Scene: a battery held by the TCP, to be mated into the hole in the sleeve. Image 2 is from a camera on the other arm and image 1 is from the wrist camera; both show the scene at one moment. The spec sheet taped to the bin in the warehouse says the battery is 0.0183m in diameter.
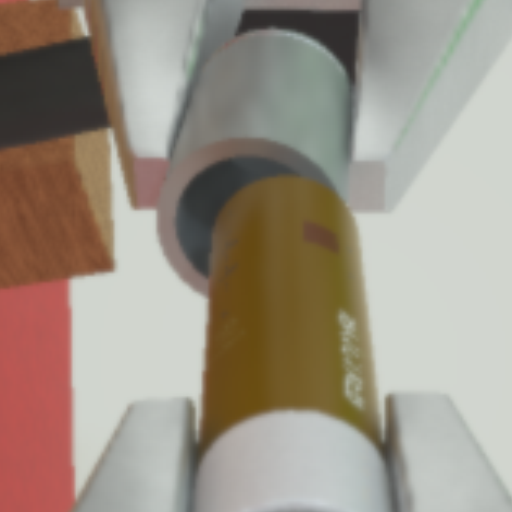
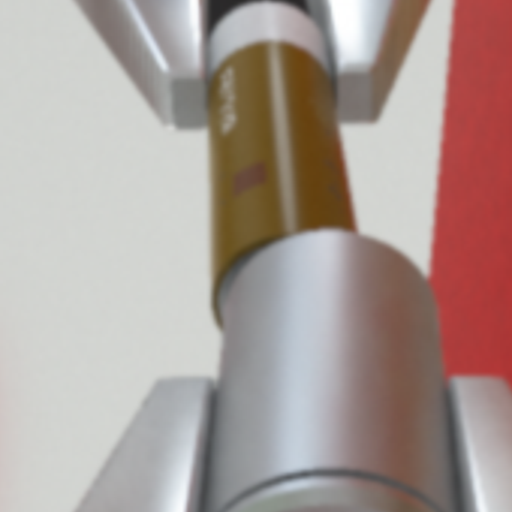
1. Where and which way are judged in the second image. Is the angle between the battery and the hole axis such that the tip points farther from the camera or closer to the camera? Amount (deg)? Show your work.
Tip at (290, 302)
50 mm back along its center line: (271, 103)
If it were straight, that would be at (298, 101)
The difference has a component of 2.1 px farther from the camera
At about 6.29 px/mm, that's 2.1 / 6.29 = 0.3 mm
Its rear end leans asin(0.3 / 50) = 0° that way
So: 0°

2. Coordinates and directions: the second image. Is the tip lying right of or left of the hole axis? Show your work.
Tip at (290, 302), hole at (331, 320)
Gap along the axis ≈ 3.8 mm
Pushed straight in, it lands at (289, 322)
Its miss has a component of 41.8 px left
Scale that way ≈ 8.87 px/mm
Offset = 41.8 / 8.87 = 4.7 mm
So: left

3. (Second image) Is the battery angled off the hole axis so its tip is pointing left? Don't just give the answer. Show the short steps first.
Tip at (290, 302)
50 mm back along its center line: (271, 103)
If it were straight, that would be at (298, 101)
The difference has a component of 27.4 px left
At about 6.95 px/mm, that's 27.4 / 6.95 = 3.9 mm
Its rear end leans asin(3.9 / 50) = 4° that way, so its tip points right
So: no
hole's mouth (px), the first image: (250, 226)
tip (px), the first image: (286, 242)
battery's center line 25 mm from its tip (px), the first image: (288, 347)
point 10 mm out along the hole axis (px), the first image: (243, 263)
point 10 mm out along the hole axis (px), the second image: (331, 271)
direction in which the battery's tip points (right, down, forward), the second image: [0.08, 0.61, -0.79]
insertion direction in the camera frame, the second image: [0.00, 0.61, -0.79]
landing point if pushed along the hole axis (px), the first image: (288, 228)
